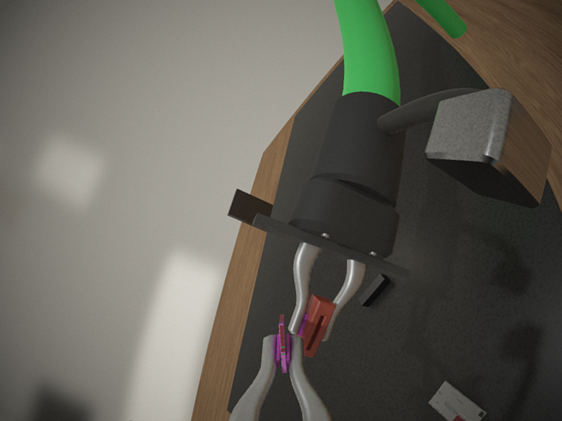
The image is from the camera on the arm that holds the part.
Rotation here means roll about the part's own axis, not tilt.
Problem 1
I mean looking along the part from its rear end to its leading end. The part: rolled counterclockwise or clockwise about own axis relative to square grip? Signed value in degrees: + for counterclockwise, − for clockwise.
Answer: +5
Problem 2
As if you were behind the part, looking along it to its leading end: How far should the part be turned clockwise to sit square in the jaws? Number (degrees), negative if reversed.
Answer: +5
